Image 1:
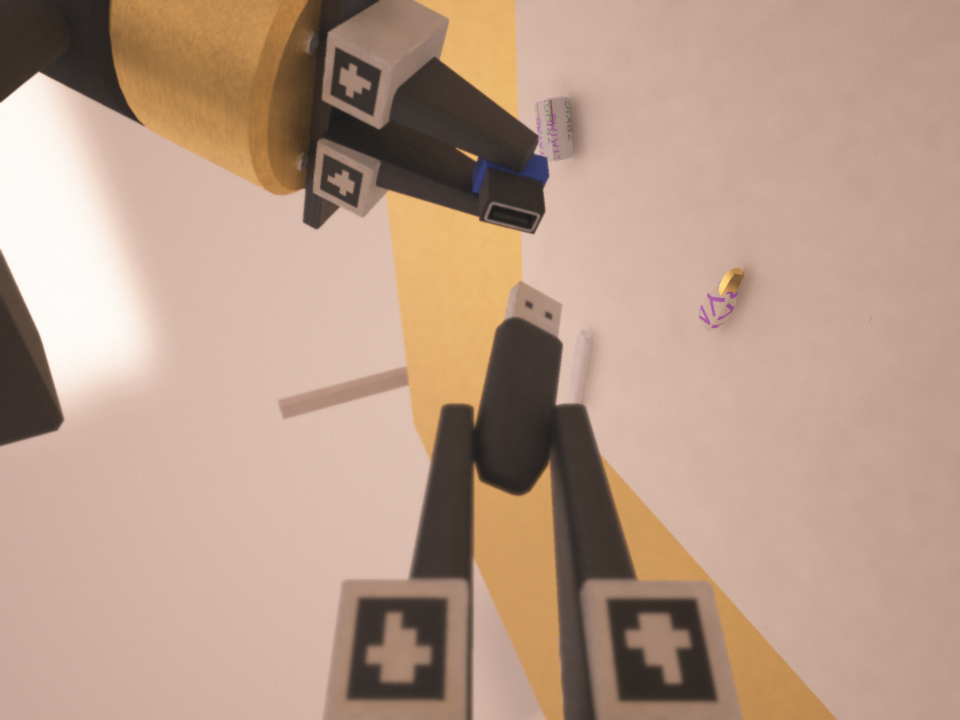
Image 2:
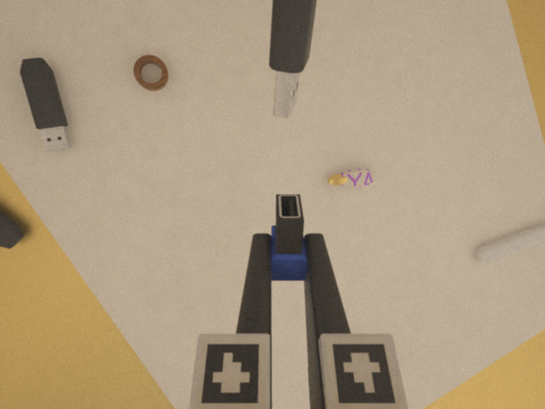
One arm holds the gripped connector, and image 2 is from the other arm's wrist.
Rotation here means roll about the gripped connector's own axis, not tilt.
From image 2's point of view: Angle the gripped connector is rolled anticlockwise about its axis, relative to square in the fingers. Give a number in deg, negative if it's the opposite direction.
-30
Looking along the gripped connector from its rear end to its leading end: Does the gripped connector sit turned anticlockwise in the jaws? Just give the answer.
no
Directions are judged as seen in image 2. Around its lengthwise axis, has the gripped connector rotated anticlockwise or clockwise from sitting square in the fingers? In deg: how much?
clockwise, 30 degrees
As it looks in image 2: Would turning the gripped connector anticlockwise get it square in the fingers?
yes
